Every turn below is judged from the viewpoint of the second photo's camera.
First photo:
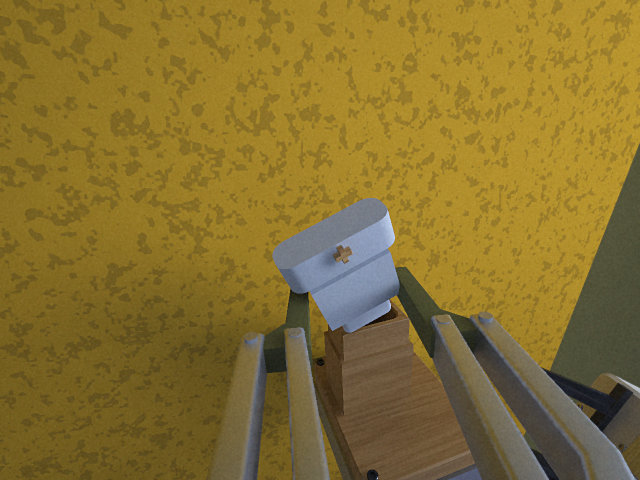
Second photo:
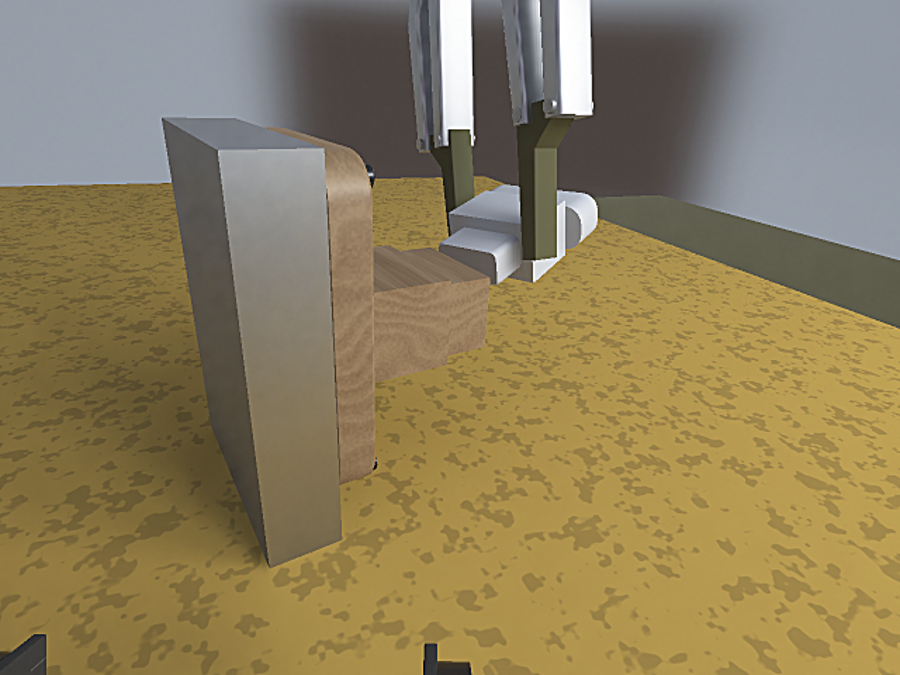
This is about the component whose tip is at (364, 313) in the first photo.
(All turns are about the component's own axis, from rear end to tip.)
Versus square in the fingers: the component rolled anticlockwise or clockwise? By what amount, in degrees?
Clockwise, 16°
